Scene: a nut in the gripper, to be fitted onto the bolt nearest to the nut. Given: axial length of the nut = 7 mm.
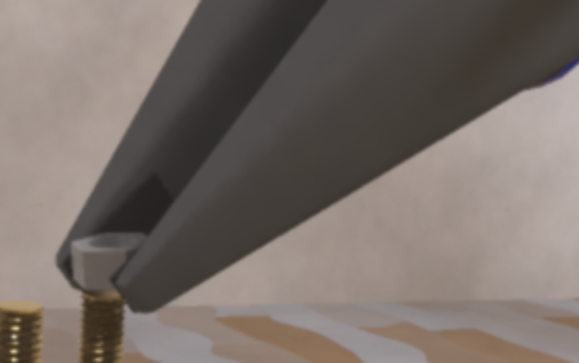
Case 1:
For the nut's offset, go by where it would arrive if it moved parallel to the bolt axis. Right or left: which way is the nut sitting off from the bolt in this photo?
right
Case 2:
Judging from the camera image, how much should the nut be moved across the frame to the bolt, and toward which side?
2 mm toward the left
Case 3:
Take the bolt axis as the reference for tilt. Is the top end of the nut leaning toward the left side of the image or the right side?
Left side
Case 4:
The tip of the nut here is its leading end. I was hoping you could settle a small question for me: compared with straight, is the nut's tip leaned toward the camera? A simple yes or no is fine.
No
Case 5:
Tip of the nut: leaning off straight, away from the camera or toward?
Away
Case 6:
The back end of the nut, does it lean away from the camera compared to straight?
No
